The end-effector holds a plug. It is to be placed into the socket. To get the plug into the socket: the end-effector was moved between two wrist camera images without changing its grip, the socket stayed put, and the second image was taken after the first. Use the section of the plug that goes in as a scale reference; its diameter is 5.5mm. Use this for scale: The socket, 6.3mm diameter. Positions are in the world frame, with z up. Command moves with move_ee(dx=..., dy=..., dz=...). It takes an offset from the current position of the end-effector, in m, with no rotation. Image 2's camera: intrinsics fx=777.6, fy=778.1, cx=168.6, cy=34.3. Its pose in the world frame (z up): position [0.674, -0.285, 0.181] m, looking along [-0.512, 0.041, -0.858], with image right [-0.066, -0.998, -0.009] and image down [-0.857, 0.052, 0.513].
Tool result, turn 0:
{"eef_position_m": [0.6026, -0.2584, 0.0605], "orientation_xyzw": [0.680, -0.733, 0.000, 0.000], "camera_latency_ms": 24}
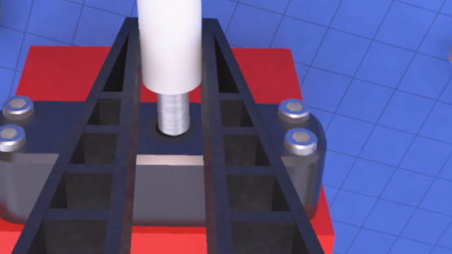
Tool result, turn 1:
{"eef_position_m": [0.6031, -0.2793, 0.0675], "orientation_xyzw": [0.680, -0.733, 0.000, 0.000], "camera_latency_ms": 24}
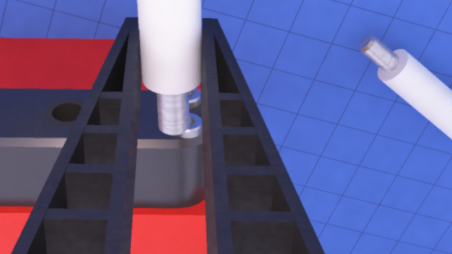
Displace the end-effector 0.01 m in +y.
move_ee(dx=0.0000, dy=0.0100, dz=0.0000)
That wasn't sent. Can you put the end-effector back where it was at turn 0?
move_ee(dx=-0.0005, dy=0.0209, dz=-0.0070)
